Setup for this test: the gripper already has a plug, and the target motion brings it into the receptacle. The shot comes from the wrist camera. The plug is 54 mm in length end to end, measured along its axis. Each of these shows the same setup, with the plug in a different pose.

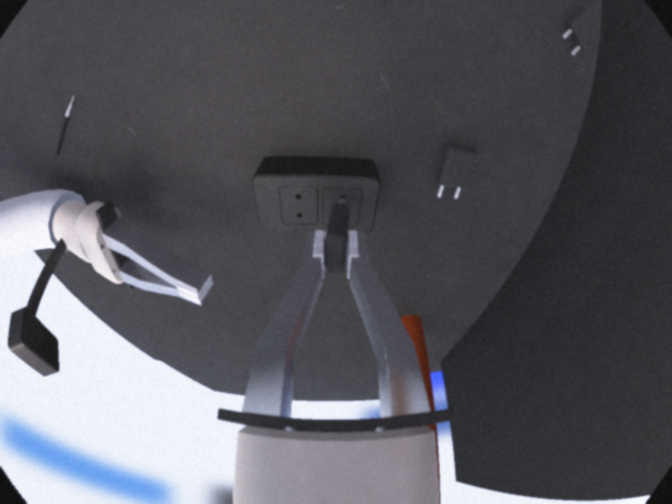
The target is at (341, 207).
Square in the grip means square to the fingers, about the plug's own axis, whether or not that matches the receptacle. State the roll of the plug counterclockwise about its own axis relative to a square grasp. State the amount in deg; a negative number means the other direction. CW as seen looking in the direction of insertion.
-2
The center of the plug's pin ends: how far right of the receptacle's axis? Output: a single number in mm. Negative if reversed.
0.0
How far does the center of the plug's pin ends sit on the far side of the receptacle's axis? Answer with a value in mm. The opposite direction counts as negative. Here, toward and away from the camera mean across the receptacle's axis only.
-2.6
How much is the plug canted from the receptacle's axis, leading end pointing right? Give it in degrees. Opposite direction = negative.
6
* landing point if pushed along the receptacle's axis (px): (341, 205)

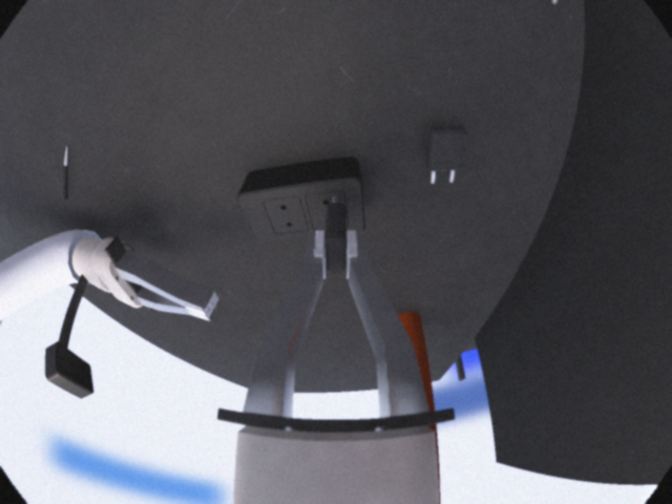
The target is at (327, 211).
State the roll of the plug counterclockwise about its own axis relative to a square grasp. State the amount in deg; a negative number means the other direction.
0
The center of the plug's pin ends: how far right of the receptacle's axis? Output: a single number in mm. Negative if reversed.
6.5
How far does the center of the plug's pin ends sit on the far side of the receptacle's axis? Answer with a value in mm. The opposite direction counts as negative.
-7.0
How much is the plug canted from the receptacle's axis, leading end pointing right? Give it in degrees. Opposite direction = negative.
1
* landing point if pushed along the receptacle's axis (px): (335, 204)

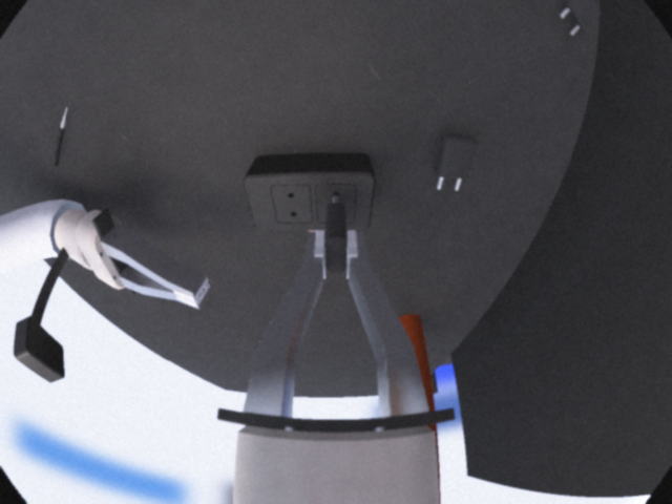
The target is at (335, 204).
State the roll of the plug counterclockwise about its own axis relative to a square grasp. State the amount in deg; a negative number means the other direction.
0
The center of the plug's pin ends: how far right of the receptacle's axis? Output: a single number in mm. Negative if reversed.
0.0
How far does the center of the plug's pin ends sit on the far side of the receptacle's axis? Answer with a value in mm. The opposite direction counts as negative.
0.0
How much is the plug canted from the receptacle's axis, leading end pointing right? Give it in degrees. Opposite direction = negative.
0
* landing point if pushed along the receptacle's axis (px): (335, 204)

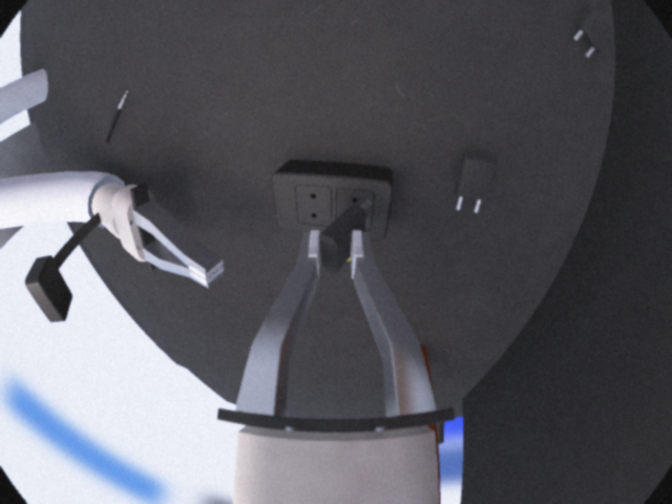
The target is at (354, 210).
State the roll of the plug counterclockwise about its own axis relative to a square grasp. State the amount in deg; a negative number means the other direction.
4
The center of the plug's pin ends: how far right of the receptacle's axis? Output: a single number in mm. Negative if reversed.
11.5
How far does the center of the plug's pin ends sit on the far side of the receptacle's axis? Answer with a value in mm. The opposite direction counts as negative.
-9.7
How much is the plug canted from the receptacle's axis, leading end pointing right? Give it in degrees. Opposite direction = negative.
23
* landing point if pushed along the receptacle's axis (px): (370, 203)

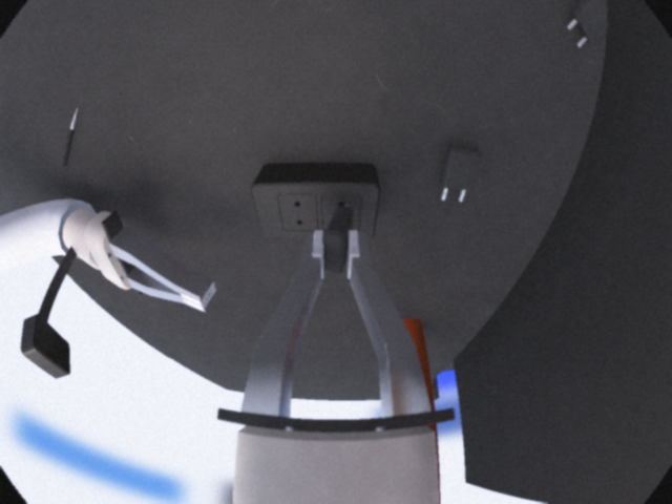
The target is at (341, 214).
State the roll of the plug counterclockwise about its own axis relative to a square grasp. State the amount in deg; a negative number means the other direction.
-1
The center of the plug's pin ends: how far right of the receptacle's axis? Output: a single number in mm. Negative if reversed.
5.0
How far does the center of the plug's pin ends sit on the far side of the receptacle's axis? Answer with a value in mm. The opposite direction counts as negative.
0.1
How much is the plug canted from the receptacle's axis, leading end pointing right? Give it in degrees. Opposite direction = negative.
10
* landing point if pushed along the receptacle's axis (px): (347, 214)
